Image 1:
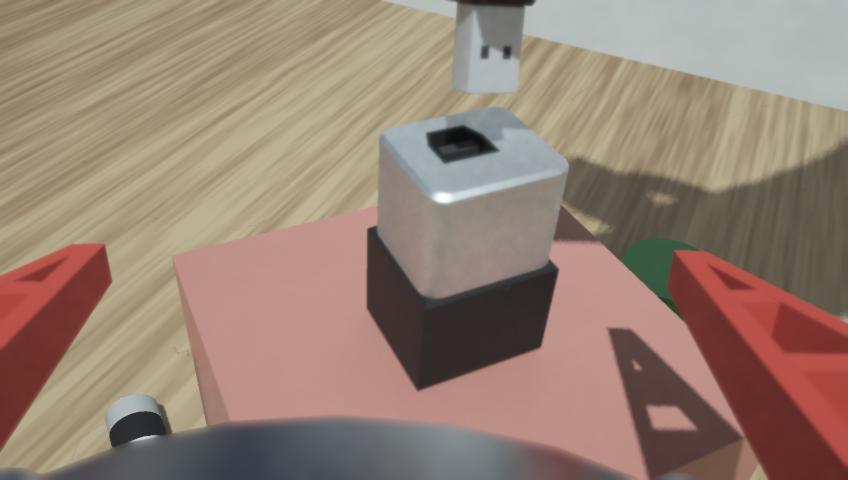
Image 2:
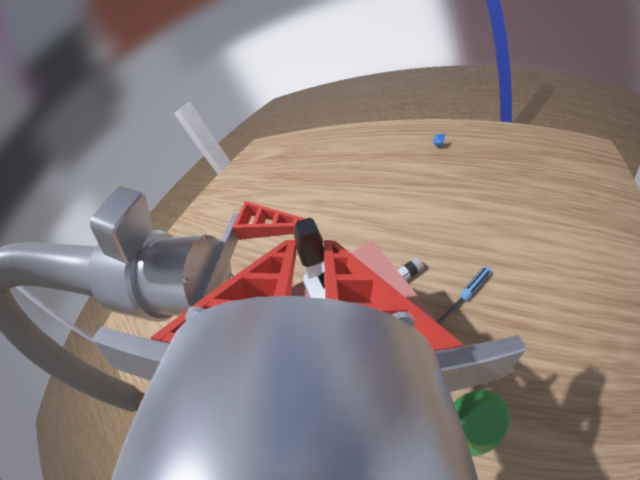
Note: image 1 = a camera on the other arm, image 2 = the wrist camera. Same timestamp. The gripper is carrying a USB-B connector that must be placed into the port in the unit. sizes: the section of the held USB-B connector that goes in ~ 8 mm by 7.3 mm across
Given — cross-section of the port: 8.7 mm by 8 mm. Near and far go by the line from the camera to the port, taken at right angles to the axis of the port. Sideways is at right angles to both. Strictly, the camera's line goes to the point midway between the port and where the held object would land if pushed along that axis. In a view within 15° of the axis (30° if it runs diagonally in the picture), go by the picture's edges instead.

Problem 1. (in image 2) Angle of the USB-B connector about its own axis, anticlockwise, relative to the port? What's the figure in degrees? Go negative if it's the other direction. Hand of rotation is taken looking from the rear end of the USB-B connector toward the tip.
-3
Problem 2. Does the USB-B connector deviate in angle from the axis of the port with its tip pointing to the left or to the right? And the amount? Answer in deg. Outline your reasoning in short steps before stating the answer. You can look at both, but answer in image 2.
Tip at (313, 270)
30 mm back along its center line: (306, 227)
If it were straight, that would be at (283, 230)
The difference has a component of 20.0 px to the right
At about 2.54 px/mm, that's 20.0 / 2.54 = 7.9 mm
Its rear end leans asin(7.9 / 30) = 15° that way, so its tip points to the left
Final answer: left, 15°
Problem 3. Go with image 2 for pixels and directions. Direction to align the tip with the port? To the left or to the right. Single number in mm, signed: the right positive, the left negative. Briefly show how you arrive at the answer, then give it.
Tip at (313, 270), port at (327, 278)
Gap along the axis ≈ 11.0 mm
Pushed straight in, it lands at (321, 282)
Its miss has a component of 7.3 px to the left
Scale that way ≈ 1.94 px/mm
Offset = 7.3 / 1.94 = 3.8 mm
Final answer: 3.8
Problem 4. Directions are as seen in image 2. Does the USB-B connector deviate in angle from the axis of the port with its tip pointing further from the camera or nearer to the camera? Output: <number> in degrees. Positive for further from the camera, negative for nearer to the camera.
11
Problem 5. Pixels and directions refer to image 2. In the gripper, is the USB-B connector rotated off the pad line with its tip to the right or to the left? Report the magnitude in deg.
right, 5°
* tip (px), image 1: (479, 89)
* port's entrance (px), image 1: (458, 142)
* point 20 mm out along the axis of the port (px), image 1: (471, 20)
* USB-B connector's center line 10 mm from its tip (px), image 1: (485, 17)
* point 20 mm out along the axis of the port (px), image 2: (312, 255)
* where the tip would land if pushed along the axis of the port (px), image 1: (471, 154)
